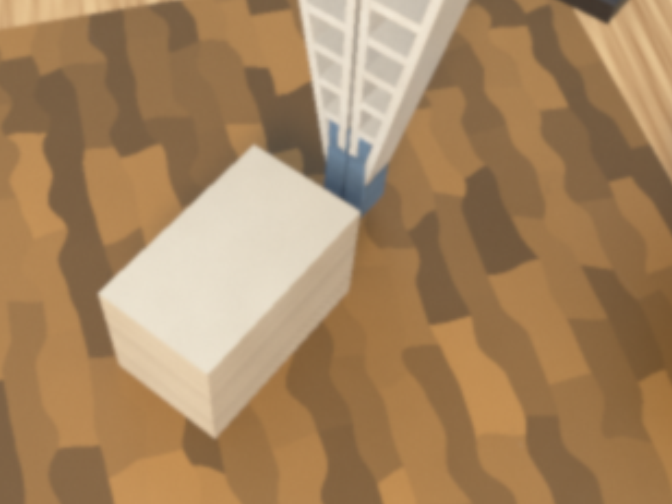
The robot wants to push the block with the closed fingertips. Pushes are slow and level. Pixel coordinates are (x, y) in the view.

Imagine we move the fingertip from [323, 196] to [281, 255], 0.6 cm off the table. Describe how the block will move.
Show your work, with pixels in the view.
In the view, it goes mostly down.
The center of mass is at [234, 291]. Projected to the push's height, it's at [236, 318].
The push's line passes through the center of mass.
Pushing down, through the center of mass, slides it with almost no turn.
Answer: It slides along with almost no turn.
